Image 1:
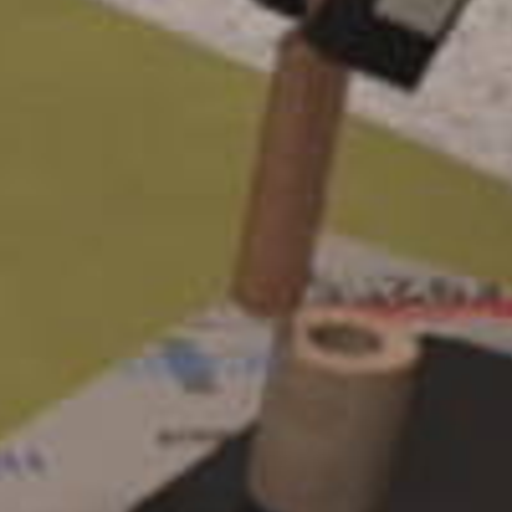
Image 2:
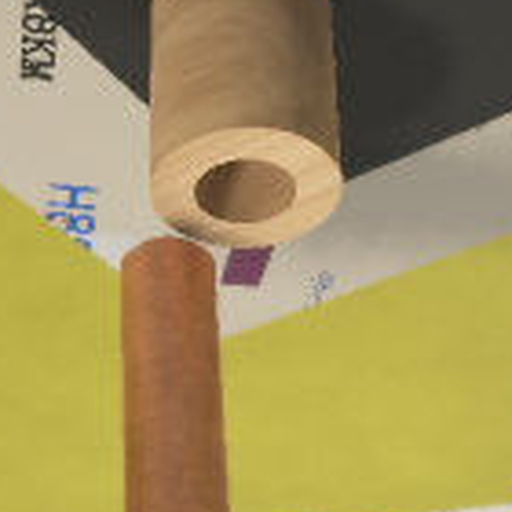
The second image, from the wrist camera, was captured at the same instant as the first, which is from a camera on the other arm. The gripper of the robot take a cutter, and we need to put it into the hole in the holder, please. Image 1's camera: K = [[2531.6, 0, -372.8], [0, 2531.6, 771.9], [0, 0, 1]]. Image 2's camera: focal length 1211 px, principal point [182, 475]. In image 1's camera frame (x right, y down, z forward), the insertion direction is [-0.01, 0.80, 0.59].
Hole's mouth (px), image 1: [345, 338]
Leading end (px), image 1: [265, 306]
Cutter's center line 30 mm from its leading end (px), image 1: [312, 70]
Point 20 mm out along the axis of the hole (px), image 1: [377, 182]
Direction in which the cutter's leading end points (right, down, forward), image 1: [-0.02, 0.78, 0.62]
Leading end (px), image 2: [167, 258]
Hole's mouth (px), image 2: [245, 192]
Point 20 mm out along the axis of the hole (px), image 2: [250, 393]
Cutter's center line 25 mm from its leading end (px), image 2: [177, 506]
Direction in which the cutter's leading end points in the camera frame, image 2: [-0.04, -0.91, 0.41]
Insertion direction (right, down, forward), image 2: [0.00, -0.91, 0.41]
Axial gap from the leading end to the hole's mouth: 1.8 mm
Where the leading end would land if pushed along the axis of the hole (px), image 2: [167, 243]
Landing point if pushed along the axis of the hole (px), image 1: [262, 319]
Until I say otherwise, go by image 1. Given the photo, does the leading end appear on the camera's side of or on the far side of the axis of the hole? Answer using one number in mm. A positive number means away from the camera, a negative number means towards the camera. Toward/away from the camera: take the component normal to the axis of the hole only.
2.2
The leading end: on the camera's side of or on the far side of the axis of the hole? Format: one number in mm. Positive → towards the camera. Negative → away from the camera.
-2.2
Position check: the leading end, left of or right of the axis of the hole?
Left
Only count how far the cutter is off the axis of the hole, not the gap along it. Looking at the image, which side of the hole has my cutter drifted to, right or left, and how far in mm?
Left, 10.1 mm
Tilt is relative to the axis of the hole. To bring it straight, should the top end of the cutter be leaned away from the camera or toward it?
Lean it 2 degrees away from the camera.
